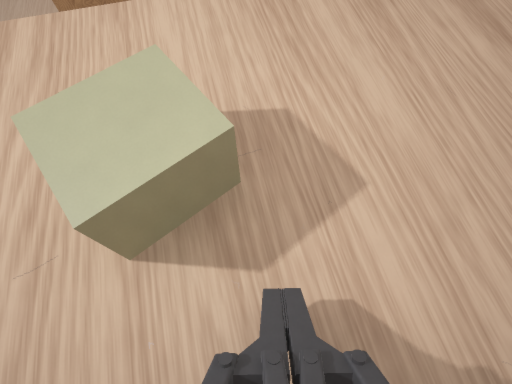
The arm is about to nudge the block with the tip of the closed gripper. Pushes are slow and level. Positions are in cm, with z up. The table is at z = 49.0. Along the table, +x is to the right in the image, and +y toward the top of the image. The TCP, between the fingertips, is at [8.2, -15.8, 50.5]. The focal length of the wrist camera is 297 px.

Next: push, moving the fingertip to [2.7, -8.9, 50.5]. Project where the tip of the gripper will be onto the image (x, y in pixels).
[175, 162]

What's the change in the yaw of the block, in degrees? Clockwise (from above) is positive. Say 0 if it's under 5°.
-14
